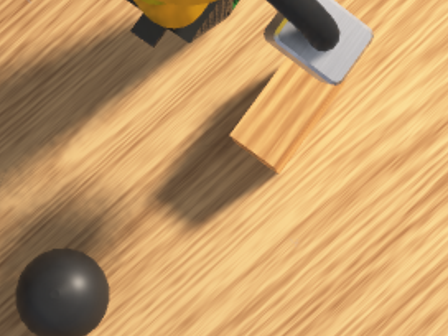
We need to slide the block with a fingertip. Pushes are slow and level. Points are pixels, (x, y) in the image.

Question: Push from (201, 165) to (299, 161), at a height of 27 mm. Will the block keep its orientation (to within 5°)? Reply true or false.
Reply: false
